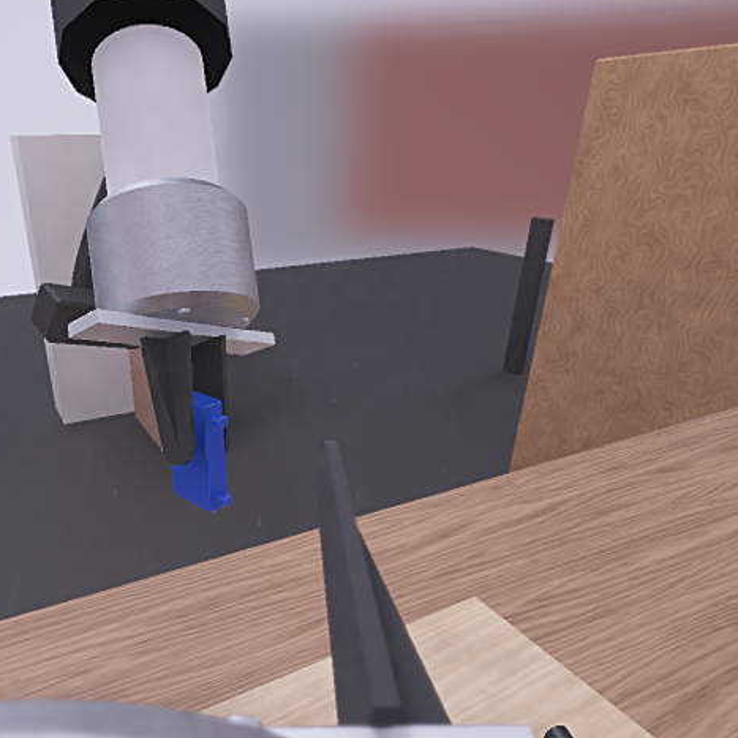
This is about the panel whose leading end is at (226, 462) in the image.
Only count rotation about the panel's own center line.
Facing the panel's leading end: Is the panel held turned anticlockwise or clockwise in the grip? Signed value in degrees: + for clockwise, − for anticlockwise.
-17
